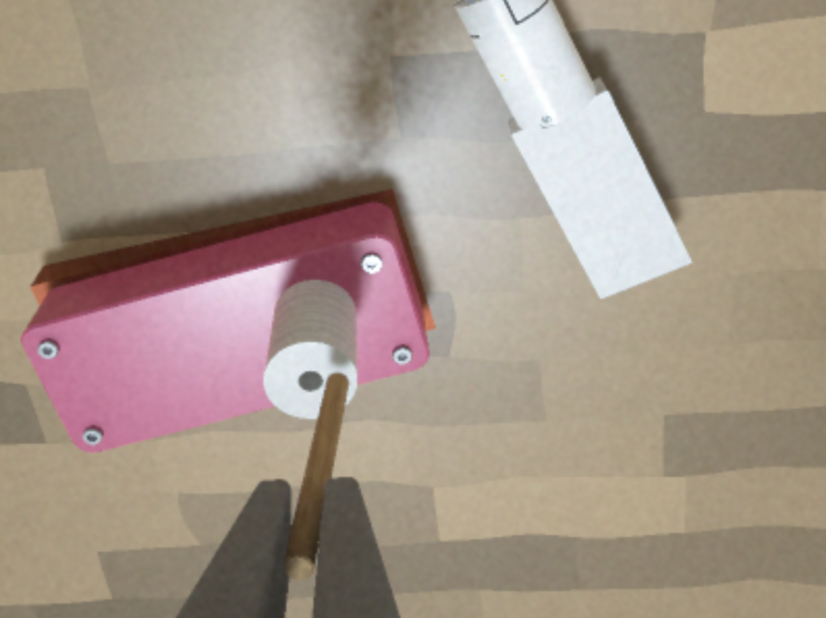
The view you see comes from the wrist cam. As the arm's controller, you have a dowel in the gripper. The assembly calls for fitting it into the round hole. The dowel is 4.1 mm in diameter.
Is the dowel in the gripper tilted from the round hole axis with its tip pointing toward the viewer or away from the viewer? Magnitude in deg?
4° away
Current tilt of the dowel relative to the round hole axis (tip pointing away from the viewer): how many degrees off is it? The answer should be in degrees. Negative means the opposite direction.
4
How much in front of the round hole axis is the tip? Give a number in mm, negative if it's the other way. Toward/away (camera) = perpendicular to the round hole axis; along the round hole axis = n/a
3.0
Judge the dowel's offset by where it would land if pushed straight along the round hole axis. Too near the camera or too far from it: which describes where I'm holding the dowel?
Too near the camera.
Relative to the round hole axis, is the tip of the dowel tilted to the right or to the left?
right
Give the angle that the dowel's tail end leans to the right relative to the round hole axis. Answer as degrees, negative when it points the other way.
-7
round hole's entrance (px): (310, 381)
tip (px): (338, 381)
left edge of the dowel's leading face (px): (326, 380)
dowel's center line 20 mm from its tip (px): (319, 467)
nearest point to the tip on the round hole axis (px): (309, 394)
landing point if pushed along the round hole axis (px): (338, 368)
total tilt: 8°
